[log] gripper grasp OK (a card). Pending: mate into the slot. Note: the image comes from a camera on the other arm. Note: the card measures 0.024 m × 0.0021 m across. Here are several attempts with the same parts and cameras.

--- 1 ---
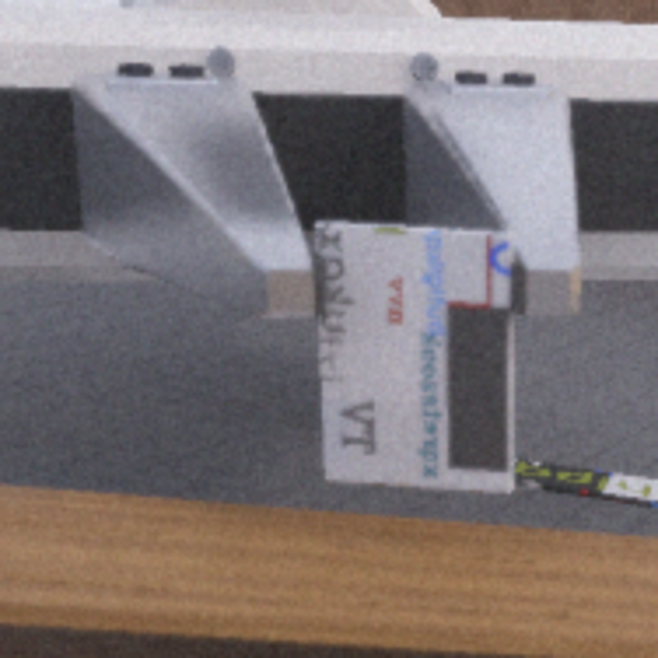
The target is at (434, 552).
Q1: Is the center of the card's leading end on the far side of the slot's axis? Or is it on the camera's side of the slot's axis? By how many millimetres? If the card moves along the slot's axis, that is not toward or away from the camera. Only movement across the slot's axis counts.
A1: far side, 1.9 mm
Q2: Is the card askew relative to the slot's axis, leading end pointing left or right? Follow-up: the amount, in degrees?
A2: right, 6°
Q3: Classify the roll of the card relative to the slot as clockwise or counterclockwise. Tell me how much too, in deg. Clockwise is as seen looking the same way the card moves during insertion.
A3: clockwise, 22°
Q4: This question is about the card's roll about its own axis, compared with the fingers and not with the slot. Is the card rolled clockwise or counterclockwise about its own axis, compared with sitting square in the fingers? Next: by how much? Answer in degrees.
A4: clockwise, 22°
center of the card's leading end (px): (419, 485)
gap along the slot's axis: 8.0 mm

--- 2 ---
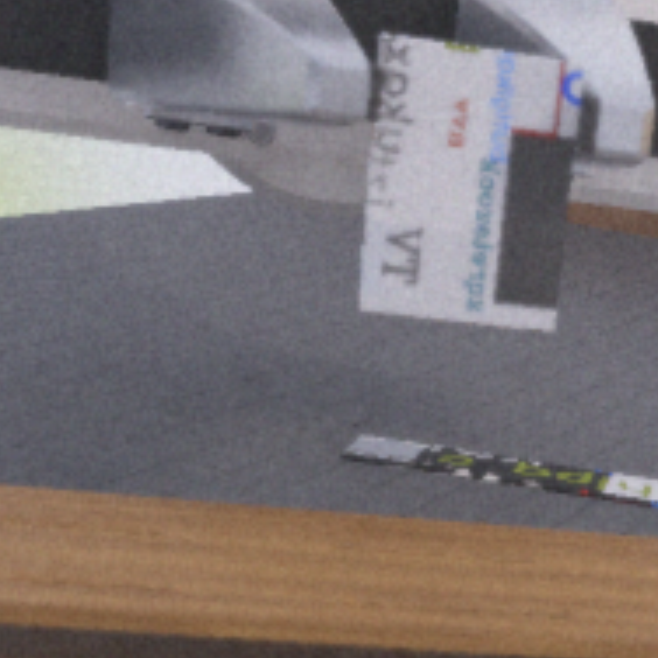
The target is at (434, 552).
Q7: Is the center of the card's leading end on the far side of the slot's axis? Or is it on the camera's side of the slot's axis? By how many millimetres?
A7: 0.0 mm
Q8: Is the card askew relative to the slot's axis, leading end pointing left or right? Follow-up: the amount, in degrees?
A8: 0°
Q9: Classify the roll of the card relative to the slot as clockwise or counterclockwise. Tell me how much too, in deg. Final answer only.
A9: 0°
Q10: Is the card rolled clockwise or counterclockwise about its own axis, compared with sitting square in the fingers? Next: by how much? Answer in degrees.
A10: 0°
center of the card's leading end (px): (456, 320)
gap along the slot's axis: 29.5 mm

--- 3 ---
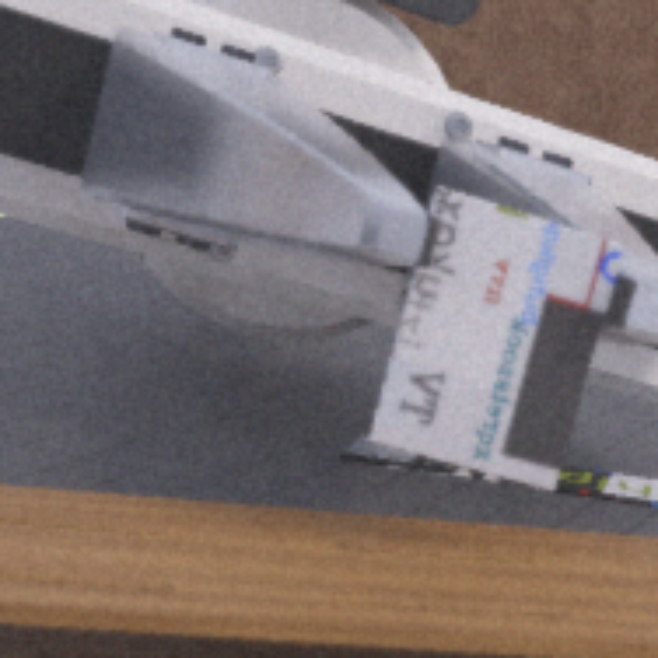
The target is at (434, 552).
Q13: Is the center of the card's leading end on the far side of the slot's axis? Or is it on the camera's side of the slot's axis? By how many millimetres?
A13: far side, 0.6 mm
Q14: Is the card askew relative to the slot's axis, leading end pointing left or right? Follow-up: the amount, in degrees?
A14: left, 10°
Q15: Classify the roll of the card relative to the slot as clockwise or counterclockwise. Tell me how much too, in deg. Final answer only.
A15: 0°
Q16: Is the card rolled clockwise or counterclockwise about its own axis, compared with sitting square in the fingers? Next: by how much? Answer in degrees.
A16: clockwise, 4°
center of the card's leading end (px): (462, 465)
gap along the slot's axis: 11.4 mm

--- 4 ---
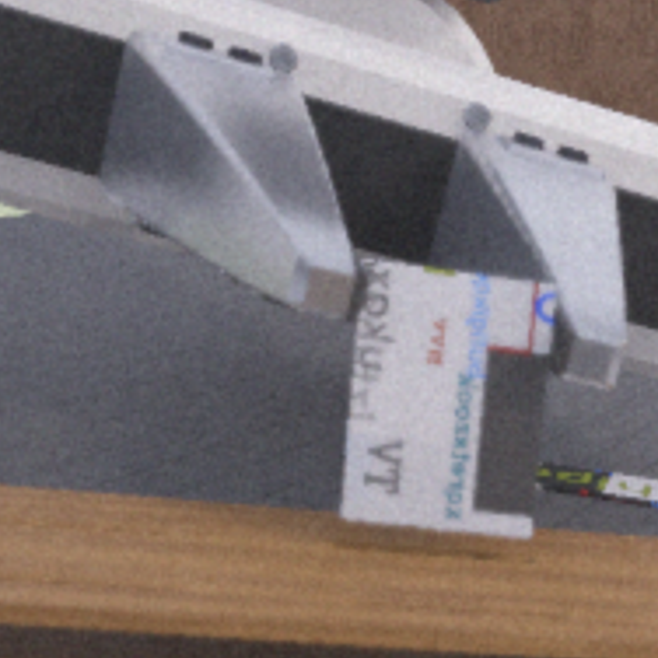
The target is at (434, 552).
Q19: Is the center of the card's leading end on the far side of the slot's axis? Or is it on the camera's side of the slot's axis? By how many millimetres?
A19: camera's side, 0.1 mm
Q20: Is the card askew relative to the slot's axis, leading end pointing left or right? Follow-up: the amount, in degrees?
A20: 0°
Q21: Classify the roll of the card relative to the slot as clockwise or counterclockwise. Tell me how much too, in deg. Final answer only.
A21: clockwise, 1°
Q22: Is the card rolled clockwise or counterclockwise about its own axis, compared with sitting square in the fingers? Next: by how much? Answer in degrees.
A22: clockwise, 2°
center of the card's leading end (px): (436, 528)
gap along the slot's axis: 3.1 mm

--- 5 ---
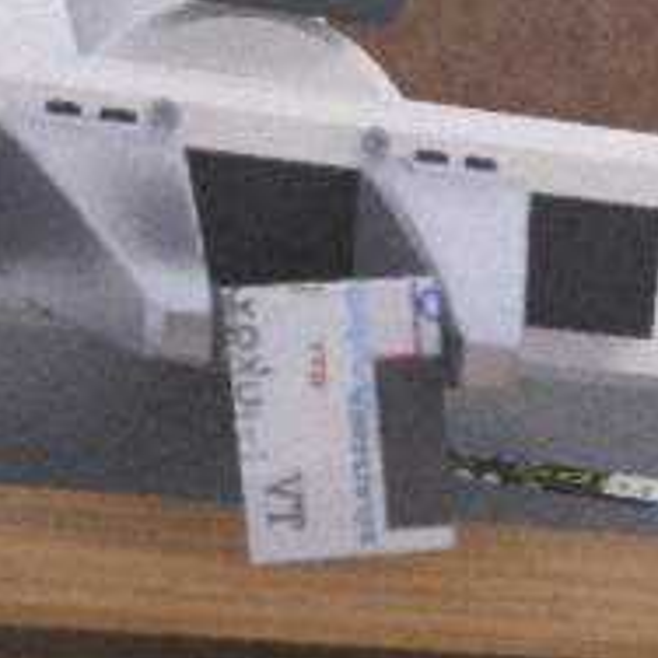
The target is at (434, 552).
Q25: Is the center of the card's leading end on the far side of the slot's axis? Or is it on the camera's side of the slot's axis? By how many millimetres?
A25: camera's side, 14.8 mm
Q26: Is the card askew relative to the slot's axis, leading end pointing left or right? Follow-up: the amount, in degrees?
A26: right, 9°
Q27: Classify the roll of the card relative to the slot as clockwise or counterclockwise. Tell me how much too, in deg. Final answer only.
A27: 0°
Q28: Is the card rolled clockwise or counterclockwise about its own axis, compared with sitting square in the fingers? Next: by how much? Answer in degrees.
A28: 0°
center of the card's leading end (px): (353, 554)
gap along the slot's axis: 2.4 mm

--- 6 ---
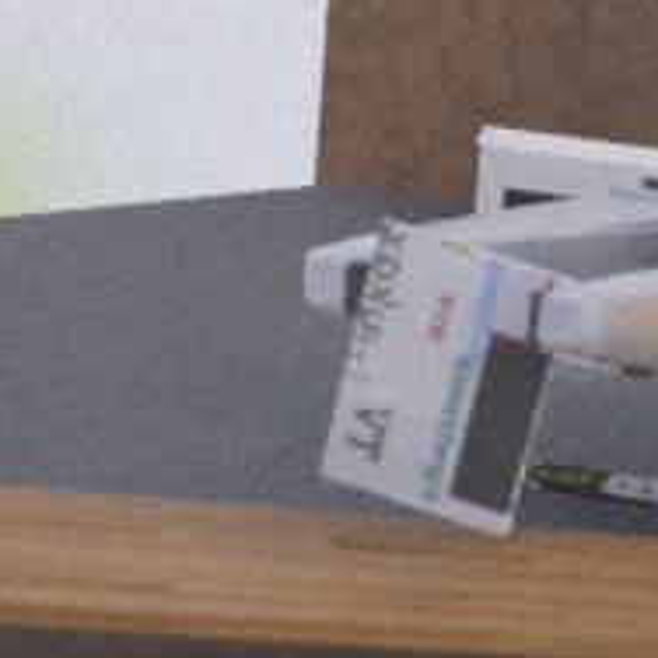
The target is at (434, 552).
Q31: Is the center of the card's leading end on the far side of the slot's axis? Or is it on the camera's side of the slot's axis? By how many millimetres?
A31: camera's side, 7.9 mm
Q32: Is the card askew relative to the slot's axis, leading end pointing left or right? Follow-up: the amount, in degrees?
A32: left, 9°
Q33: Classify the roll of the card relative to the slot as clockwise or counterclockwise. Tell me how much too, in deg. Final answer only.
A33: clockwise, 24°
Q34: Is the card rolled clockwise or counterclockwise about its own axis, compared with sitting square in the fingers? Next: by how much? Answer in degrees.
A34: counterclockwise, 17°
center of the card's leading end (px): (413, 505)
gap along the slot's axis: 7.6 mm
